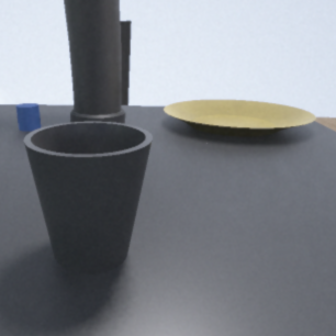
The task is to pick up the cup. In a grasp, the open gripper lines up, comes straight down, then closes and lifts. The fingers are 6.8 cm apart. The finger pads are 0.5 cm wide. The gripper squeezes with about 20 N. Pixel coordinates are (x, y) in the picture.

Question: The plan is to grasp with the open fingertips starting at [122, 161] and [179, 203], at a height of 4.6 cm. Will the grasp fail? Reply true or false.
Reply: true
